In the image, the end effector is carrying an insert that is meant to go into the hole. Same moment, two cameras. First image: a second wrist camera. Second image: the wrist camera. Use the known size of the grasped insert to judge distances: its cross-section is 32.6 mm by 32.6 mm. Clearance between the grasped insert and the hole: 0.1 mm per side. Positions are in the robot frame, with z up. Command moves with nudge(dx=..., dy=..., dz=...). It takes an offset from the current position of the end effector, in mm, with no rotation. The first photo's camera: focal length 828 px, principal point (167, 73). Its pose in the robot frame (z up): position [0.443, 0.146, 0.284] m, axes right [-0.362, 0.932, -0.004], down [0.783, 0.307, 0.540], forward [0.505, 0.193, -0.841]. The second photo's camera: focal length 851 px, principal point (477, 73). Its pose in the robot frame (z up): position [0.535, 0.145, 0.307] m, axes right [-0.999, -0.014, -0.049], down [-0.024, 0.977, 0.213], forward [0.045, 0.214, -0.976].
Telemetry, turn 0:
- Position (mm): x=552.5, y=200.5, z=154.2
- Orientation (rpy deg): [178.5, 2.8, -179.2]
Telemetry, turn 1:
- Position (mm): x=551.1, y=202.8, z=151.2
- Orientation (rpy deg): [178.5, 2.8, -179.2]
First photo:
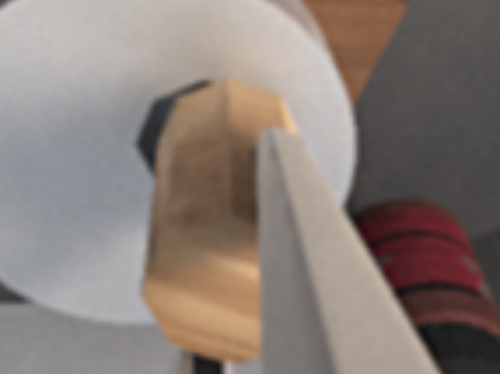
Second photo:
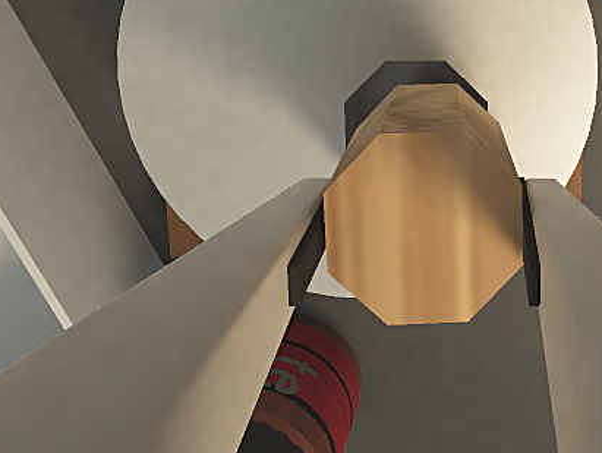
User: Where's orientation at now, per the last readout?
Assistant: [178.5, 2.8, -179.2]
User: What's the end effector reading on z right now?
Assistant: 151.2 mm
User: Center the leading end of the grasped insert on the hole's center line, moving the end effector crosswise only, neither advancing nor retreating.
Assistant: nudge(dx=3.0, dy=-5.2, dz=0.2)
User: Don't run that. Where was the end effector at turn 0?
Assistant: x=552.5, y=200.5, z=154.2
